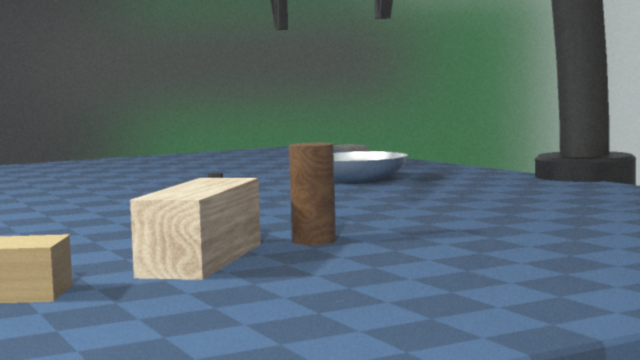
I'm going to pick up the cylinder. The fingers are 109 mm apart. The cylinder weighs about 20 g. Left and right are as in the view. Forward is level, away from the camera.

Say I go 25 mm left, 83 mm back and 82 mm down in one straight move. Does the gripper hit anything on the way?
No.
